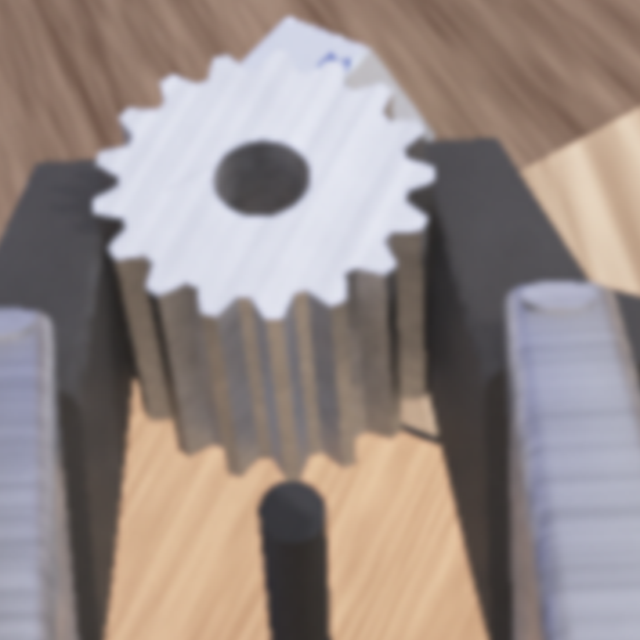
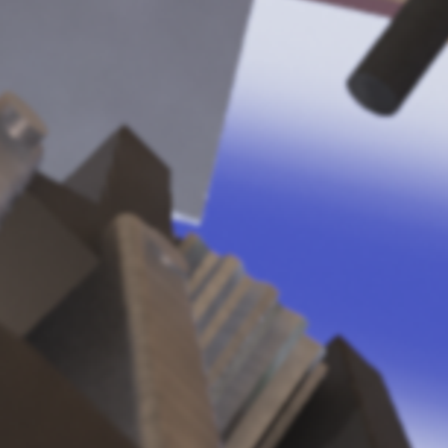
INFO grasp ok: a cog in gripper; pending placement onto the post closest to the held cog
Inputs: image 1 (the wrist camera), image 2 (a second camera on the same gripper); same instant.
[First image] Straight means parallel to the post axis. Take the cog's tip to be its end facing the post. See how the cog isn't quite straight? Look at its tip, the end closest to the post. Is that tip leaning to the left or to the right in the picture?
Right
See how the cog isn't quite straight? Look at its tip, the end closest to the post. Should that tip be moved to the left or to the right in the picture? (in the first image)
Left
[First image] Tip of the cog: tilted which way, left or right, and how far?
2° to the right
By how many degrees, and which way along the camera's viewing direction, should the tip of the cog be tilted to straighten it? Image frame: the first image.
3° away from the camera
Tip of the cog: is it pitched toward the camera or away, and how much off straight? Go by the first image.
Toward, 3°
